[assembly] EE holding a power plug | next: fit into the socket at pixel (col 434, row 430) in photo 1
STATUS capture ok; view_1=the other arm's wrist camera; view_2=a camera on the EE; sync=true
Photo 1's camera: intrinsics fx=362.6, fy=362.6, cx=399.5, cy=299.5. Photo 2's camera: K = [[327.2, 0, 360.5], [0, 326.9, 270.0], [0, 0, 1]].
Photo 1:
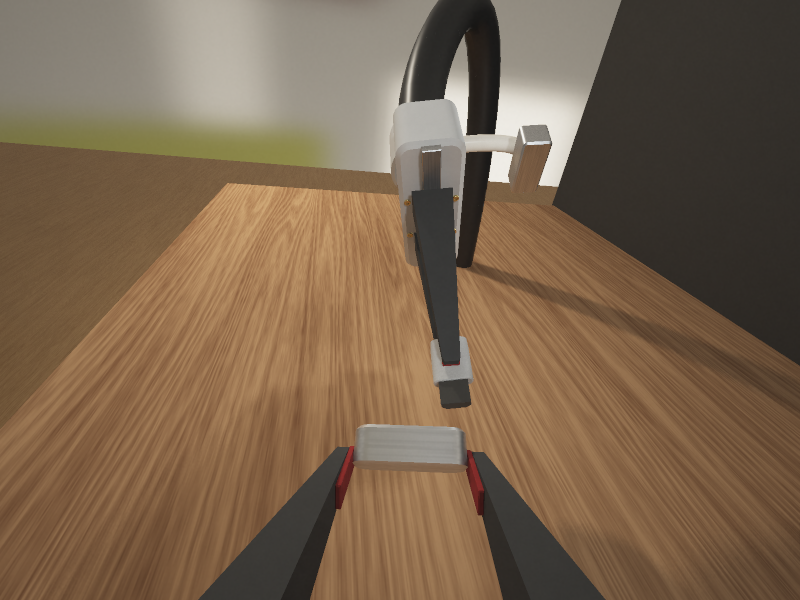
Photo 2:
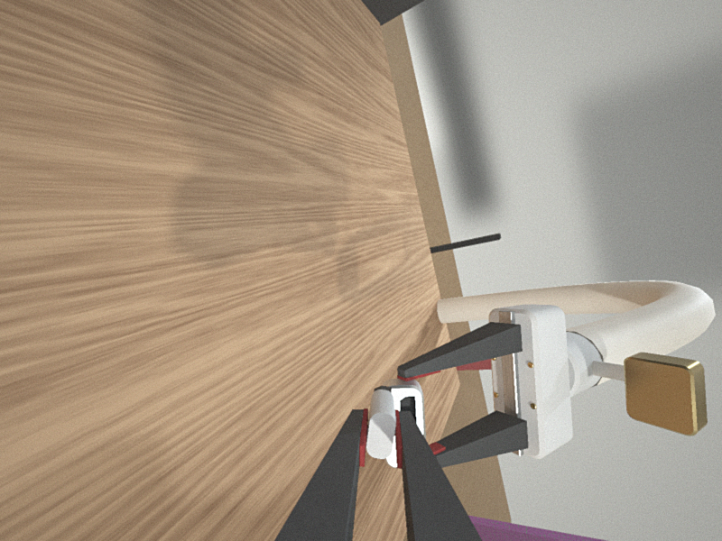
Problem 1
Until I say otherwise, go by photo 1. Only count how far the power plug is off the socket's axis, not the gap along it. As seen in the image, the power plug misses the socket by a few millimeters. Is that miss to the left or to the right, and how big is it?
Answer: To the right, 11.7 mm
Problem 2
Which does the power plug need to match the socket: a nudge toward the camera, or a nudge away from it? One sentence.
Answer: It needs a nudge toward the camera.
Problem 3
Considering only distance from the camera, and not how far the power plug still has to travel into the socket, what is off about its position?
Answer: It is too far from the camera
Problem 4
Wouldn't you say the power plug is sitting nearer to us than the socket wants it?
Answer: No
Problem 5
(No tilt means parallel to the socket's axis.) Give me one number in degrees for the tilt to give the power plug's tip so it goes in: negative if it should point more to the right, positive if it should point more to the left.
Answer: +4.6°
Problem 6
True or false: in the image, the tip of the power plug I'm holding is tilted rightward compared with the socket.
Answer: True
